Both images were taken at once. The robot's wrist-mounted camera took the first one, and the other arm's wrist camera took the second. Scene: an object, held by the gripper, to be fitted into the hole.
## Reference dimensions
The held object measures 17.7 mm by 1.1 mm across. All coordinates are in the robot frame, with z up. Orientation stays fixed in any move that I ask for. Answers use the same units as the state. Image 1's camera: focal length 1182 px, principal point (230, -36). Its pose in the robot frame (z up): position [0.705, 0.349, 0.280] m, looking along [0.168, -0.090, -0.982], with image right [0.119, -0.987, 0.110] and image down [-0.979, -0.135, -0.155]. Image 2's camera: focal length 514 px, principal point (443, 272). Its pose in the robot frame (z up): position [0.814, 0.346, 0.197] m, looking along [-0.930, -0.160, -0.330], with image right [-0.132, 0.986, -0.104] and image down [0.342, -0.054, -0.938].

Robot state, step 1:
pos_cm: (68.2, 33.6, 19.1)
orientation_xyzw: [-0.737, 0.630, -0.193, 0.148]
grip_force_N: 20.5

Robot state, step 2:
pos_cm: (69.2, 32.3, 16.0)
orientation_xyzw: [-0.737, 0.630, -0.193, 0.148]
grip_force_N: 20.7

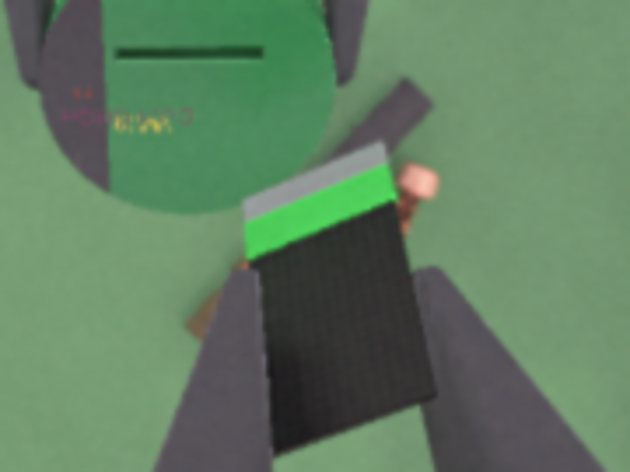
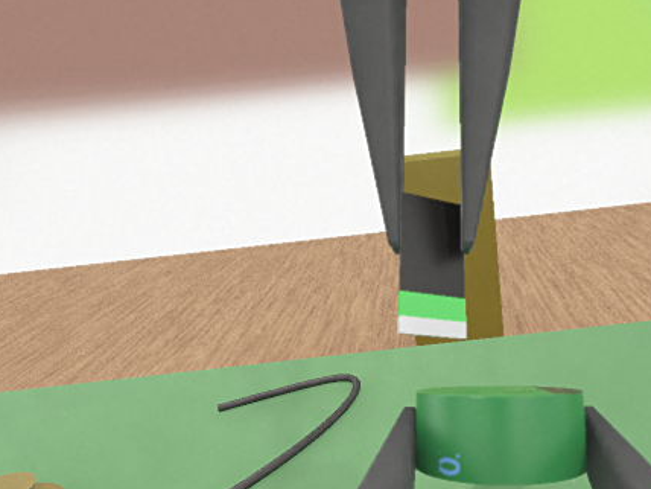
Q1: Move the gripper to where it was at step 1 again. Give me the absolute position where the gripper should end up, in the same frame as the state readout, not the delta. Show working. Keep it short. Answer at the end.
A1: Now at (69.2, 32.3, 16.0)
Move by (-1.0, 1.3, 3.1)
x: 69.2 - 1.0 = 68.2
y: 32.3 + 1.3 = 33.6
z: 16.0 + 3.1 = 19.1
So: (68.2, 33.6, 19.1)
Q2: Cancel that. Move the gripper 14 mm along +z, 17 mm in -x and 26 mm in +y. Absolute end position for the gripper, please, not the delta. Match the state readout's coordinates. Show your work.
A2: Now at (69.2, 32.3, 16.0)
Move by (-1.7, 2.6, 1.4)
x: 69.2 - 1.7 = 67.5
y: 32.3 + 2.6 = 34.9
z: 16.0 + 1.4 = 17.4
So: (67.5, 34.9, 17.4)
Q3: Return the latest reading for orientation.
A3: [-0.737, 0.630, -0.193, 0.148]
